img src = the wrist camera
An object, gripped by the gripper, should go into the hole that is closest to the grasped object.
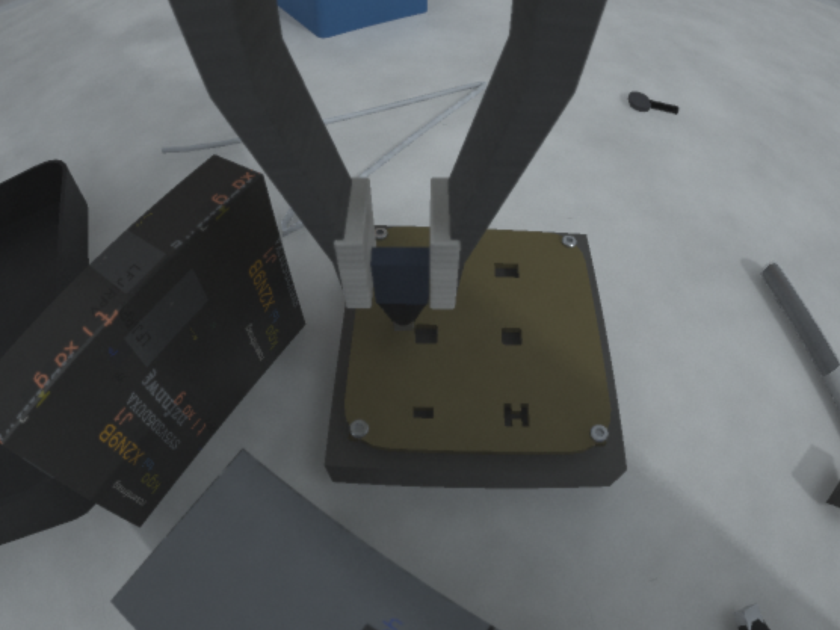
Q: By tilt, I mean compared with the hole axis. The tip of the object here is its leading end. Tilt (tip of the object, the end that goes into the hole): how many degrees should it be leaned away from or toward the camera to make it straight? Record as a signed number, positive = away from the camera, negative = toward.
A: -10°
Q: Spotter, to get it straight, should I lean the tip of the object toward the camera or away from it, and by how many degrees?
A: Toward the camera, 10°
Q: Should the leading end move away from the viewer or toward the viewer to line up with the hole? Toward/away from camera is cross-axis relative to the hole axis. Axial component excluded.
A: toward
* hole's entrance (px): (426, 333)
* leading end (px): (403, 321)
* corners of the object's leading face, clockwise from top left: (394, 312), (413, 313), (413, 331), (393, 331)
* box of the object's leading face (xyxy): [393, 312, 413, 331]
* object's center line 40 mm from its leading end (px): (400, 260)
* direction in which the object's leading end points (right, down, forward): [-0.01, 0.42, 0.91]
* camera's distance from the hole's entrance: 17.8 cm
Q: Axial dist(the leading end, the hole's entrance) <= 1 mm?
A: yes
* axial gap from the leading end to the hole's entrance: 0.09 cm
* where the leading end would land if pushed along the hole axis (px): (403, 323)
